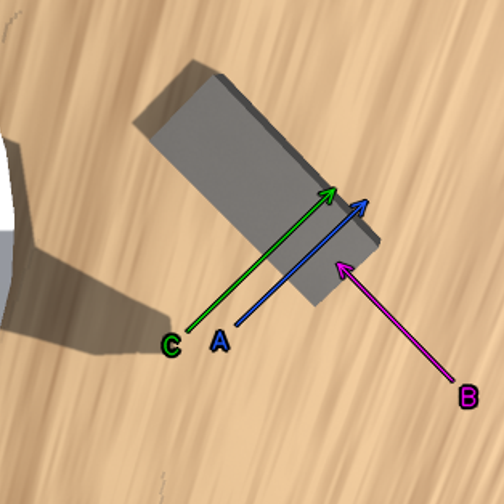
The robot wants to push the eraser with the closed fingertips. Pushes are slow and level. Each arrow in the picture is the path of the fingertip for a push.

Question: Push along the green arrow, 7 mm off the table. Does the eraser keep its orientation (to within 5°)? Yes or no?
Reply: No
